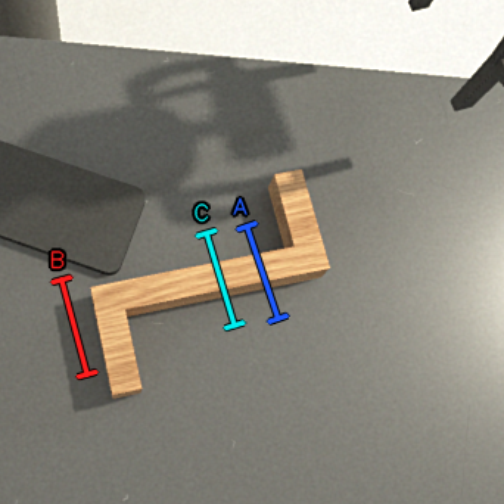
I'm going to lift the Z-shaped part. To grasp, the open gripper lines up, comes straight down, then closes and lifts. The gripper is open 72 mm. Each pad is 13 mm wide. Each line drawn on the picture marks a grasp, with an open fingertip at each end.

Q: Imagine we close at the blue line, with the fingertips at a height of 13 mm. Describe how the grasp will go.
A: It's held firmly, and lifts cleanly.
